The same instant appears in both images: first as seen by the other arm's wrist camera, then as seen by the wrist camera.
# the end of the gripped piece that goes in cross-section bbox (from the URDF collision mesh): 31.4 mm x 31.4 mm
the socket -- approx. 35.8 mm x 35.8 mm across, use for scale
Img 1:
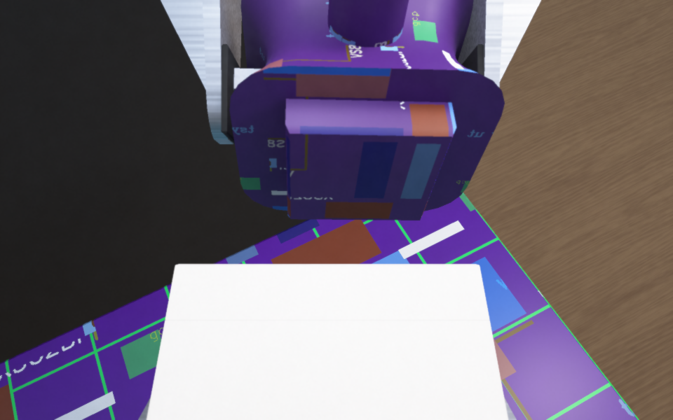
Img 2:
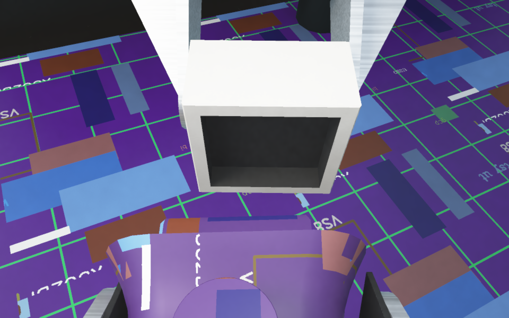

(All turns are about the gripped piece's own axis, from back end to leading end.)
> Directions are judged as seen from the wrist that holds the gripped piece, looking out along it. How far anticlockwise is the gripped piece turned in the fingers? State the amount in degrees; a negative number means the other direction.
3

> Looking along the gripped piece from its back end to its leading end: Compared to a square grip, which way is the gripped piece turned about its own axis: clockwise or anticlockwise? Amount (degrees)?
3° anticlockwise

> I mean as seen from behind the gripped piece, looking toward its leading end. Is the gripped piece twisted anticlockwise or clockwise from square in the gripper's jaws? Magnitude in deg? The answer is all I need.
3° anticlockwise

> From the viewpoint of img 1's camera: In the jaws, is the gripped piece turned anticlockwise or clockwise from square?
clockwise
